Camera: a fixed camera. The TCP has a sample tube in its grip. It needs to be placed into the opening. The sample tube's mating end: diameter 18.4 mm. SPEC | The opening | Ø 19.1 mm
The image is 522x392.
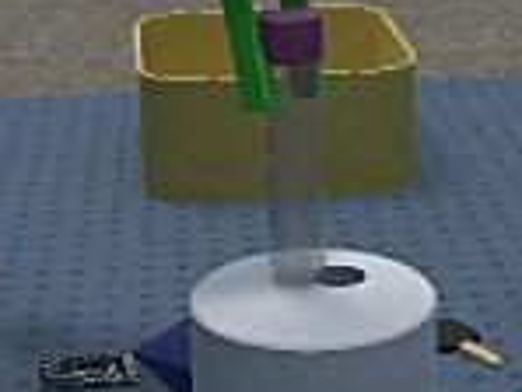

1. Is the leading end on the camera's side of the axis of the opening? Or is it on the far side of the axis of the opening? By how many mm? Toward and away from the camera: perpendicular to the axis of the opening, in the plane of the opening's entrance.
Can't tell exactly from this view: somewhere between 6 mm to the camera's side and 8 mm to the far side. A closer look or another angle would help.

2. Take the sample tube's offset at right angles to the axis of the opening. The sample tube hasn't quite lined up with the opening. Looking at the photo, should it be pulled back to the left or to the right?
It should be pulled back to the right.

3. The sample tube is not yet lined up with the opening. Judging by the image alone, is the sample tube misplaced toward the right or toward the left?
Toward the left

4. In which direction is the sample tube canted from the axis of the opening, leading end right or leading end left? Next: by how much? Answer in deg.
Right, 1°

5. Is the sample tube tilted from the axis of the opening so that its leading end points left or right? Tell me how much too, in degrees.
Right, 1°

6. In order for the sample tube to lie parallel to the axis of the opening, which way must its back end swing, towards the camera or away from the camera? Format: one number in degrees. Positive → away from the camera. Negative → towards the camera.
-1
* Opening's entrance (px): (338, 275)
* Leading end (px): (299, 276)
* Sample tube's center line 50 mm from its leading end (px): (293, 135)
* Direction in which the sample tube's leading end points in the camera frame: [0.05, 0.96, 0.29]
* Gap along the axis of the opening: 0 mm
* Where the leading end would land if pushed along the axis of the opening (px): (299, 277)
